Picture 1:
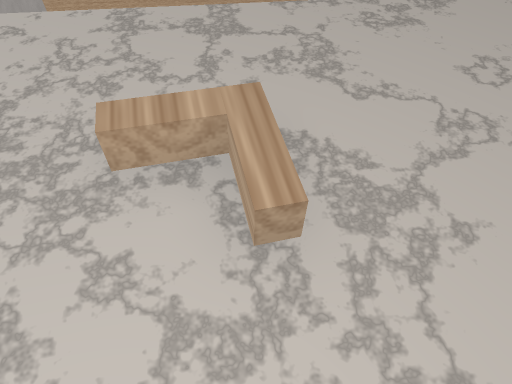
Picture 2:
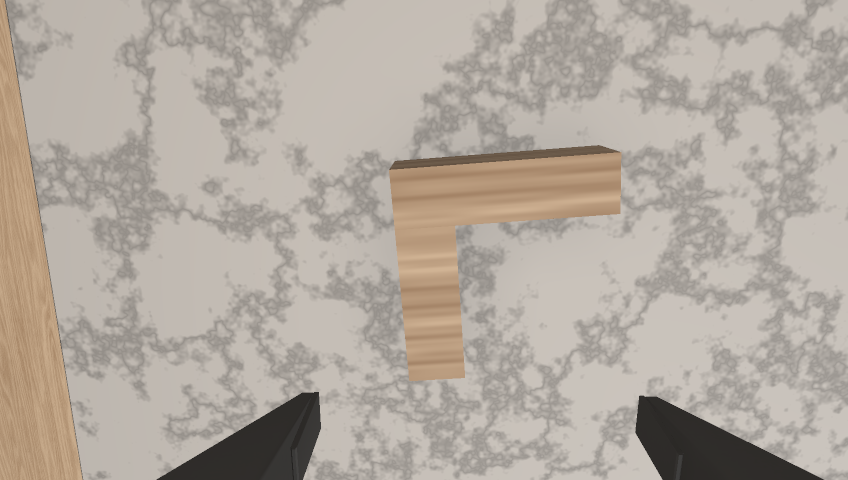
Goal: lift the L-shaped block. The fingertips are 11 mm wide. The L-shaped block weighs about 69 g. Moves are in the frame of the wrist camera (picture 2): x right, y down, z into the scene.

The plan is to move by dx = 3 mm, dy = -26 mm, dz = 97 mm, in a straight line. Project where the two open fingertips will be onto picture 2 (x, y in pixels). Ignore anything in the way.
(369, 280) and (554, 281)

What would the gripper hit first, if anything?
Nothing

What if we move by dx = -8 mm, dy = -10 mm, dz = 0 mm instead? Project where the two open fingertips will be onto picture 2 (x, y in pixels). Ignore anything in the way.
(289, 371) and (605, 374)

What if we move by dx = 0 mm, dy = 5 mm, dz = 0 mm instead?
(320, 428) and (636, 433)

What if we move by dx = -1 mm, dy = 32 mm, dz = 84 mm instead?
(357, 424) and (553, 427)

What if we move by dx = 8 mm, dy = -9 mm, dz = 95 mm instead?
(381, 320) and (568, 321)

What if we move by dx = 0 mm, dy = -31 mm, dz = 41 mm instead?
(343, 278) and (587, 279)

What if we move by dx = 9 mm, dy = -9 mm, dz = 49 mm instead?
(374, 340) and (607, 342)

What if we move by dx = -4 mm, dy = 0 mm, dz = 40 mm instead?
(331, 371) and (576, 374)
